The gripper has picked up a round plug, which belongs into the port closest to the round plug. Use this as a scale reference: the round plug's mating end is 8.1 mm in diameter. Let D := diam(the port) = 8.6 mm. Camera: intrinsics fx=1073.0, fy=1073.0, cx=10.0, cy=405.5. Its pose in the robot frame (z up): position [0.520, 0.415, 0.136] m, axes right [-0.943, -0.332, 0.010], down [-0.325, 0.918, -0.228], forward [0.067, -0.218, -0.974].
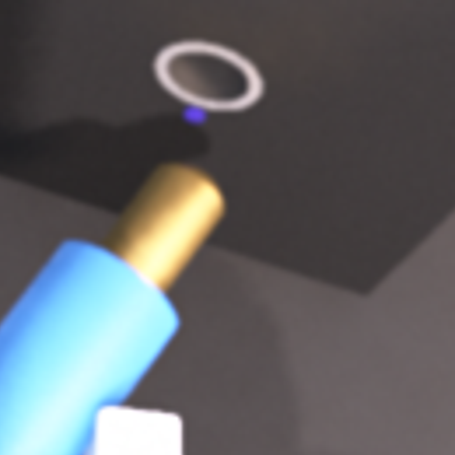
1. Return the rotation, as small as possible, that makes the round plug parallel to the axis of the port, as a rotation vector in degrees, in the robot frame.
[1, 0, 17]

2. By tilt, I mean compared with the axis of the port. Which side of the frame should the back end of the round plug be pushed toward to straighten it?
Right

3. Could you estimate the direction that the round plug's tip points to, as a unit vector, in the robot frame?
[-0.29, -0.96, 0.02]

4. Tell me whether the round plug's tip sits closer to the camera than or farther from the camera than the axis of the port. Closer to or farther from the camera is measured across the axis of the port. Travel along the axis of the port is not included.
Farther

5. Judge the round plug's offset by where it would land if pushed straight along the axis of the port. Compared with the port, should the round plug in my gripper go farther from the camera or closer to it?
It should go closer to the camera.

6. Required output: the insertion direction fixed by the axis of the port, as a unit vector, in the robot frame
[0.00, -1.00, 0.00]

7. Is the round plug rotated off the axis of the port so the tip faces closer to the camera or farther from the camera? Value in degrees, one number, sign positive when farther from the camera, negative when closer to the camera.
-1.0

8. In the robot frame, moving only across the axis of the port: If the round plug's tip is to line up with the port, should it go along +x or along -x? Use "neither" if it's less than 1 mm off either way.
+x

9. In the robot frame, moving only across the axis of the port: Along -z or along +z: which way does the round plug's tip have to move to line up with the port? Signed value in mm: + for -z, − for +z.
-5.9

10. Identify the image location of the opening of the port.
(207, 77)

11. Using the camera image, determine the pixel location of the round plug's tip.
(196, 182)

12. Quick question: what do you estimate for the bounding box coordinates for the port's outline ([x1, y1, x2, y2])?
[165, 50, 250, 102]

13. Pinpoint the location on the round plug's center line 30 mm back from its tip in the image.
(23, 414)

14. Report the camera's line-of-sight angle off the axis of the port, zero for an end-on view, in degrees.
58.1 deg

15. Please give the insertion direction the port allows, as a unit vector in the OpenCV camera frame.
[0.33, -0.92, 0.22]

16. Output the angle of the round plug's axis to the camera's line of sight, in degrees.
65.2 deg

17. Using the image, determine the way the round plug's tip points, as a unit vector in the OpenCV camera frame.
[0.59, -0.79, 0.17]

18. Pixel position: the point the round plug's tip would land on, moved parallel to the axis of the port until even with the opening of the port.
(219, 114)

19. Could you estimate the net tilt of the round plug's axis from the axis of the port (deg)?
16.8 deg
